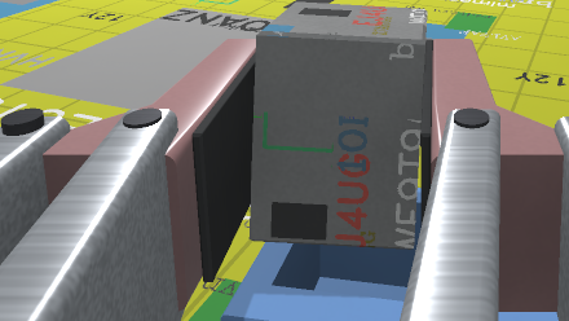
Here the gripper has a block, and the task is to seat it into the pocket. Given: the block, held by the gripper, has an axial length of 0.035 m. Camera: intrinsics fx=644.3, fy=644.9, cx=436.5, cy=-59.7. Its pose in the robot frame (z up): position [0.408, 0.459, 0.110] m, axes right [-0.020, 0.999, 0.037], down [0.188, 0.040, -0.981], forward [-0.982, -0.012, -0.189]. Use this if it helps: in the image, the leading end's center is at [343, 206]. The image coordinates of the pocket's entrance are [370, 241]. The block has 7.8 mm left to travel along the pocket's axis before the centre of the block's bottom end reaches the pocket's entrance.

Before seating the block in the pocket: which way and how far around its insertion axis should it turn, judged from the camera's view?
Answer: clockwise 7°
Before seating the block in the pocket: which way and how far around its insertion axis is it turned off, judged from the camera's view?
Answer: counterclockwise 7°
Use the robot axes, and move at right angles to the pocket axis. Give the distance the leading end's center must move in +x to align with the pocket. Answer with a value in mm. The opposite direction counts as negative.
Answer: -1.2
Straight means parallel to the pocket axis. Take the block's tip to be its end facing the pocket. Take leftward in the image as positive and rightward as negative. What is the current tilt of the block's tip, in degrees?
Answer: 2°
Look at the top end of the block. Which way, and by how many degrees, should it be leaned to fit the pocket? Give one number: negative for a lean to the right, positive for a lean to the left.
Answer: +2°
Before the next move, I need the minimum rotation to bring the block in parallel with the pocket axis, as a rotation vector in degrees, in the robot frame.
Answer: [1, 6, 0]
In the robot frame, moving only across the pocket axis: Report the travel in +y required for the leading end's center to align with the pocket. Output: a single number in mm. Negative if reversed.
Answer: 5.0
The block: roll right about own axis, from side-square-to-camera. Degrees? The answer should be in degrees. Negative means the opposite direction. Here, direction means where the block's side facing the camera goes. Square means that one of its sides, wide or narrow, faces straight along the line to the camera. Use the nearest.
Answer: -7
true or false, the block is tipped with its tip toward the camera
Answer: true
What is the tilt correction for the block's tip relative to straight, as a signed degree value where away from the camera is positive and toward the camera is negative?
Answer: +6°
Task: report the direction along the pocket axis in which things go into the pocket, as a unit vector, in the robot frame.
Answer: [0.00, 0.00, -1.00]
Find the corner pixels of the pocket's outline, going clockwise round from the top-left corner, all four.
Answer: [320, 192], [451, 205], [435, 305], [271, 285]
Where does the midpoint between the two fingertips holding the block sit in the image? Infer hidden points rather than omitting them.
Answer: [350, 94]
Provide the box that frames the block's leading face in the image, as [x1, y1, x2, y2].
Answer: [254, 171, 414, 249]
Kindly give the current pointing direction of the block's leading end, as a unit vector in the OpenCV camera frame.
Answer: [-0.06, 0.99, 0.09]
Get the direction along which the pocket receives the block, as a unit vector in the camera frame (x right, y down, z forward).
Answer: [-0.04, 0.98, 0.19]
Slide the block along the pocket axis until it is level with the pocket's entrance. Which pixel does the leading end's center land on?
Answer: [342, 244]
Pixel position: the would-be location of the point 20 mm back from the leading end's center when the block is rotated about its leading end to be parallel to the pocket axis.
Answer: [344, 105]
